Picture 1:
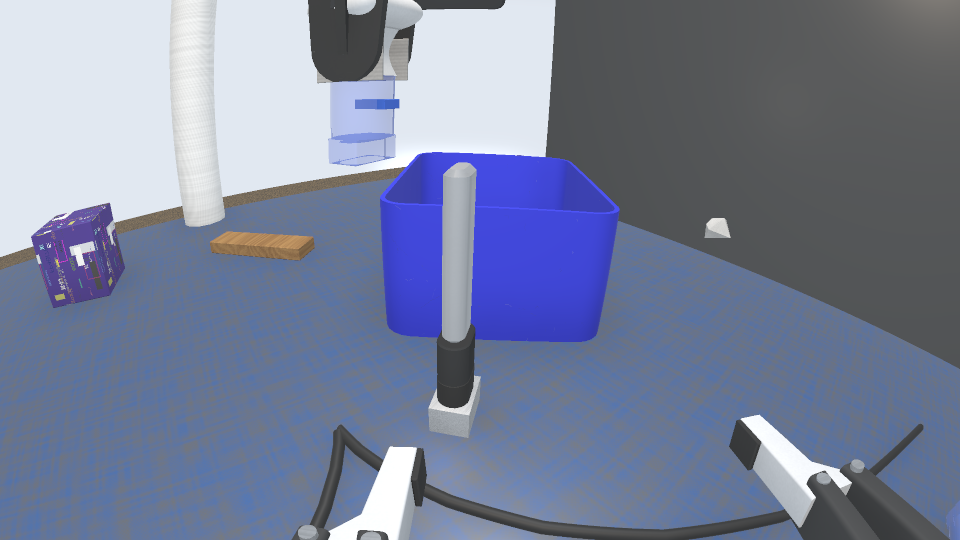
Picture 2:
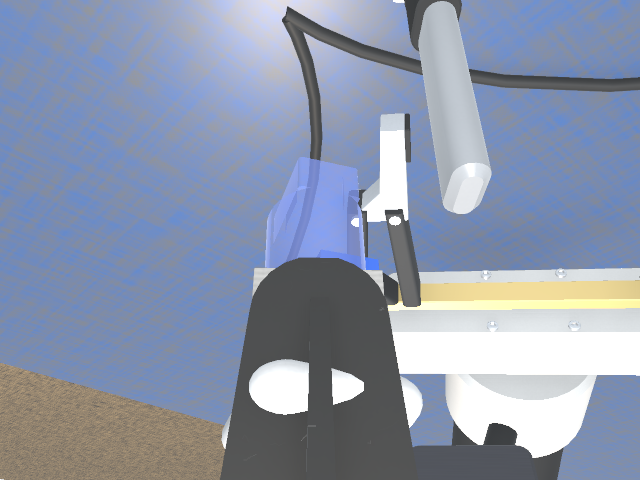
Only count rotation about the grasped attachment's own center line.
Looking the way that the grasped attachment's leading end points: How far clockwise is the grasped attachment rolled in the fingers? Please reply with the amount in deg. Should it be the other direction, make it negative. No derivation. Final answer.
15.4
